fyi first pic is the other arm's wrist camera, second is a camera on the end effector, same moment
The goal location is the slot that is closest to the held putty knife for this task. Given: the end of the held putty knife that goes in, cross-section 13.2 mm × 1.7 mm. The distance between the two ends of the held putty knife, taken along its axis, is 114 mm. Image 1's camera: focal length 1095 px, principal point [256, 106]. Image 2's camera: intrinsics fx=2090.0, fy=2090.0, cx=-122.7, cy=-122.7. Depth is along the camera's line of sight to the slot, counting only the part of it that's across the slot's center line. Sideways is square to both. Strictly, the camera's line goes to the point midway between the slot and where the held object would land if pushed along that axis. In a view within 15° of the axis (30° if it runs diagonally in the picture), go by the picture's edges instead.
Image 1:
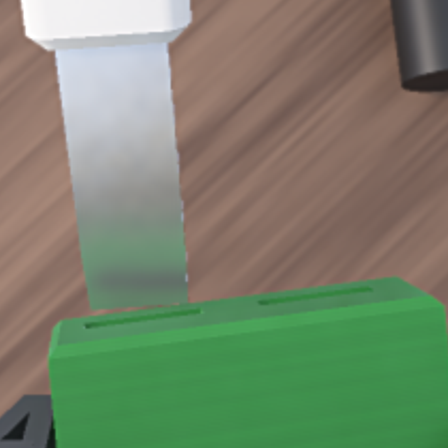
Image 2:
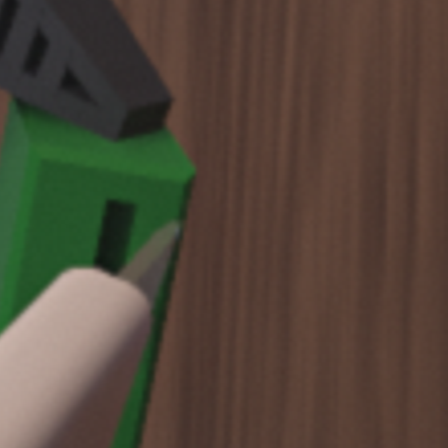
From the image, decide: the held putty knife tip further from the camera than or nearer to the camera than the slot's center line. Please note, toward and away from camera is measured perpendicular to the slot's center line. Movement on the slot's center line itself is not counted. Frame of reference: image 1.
further
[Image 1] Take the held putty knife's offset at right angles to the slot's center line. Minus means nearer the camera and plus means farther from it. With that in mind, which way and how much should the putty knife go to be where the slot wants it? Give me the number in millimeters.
-5.2 mm
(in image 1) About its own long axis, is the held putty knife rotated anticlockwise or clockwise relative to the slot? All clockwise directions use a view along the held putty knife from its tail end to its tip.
clockwise
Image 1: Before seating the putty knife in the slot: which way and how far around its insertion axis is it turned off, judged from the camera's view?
clockwise 7.5°
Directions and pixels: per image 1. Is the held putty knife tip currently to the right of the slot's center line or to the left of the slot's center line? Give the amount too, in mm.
left, 0.3 mm
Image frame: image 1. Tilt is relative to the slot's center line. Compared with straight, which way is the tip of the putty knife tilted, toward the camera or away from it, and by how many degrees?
Away from the camera, 19.9°
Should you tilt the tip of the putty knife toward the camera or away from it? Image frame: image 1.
toward
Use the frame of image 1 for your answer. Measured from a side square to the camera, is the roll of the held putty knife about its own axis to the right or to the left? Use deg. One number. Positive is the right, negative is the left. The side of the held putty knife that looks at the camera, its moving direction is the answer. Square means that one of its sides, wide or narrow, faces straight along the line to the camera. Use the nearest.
-6.2
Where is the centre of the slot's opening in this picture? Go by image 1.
[143, 318]
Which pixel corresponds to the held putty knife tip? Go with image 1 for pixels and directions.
[139, 305]
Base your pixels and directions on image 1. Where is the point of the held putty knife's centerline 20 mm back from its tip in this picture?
[124, 165]
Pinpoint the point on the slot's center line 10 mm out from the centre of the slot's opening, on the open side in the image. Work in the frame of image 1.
[135, 239]
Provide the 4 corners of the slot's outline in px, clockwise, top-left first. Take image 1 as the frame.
[84, 323], [200, 308], [203, 313], [84, 328]
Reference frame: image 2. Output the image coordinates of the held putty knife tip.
[158, 277]
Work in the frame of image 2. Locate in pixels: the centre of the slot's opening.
[108, 269]
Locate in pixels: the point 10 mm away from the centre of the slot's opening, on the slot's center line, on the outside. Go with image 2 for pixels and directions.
[121, 299]
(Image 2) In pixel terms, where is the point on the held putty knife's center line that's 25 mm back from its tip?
[108, 338]
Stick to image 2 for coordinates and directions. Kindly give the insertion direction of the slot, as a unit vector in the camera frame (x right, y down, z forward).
[-0.02, -0.12, 0.99]
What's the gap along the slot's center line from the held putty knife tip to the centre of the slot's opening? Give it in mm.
0.8 mm
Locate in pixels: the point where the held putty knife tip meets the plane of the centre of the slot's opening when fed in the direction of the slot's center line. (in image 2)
[157, 275]
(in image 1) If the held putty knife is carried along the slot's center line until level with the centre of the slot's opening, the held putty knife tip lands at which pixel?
[140, 310]
